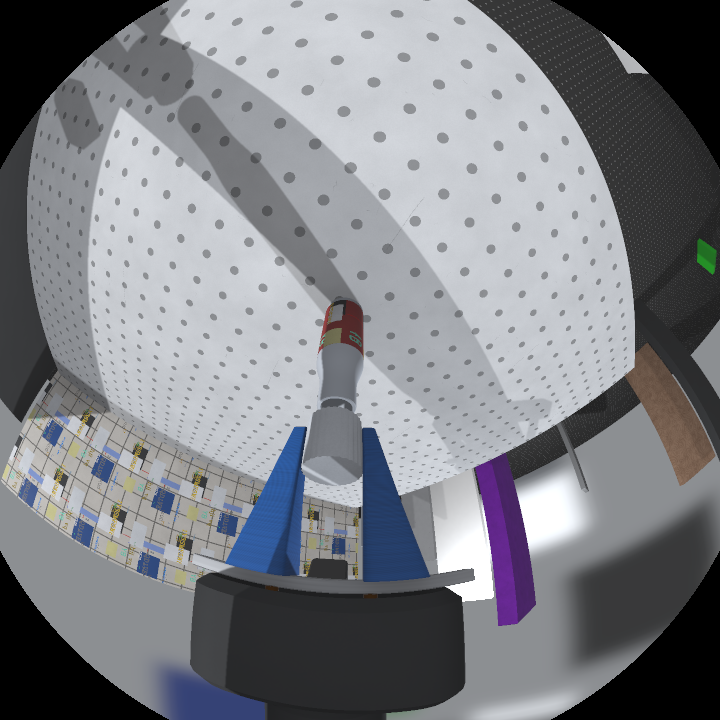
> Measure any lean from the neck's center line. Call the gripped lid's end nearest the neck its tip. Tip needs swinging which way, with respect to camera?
Toward the camera.
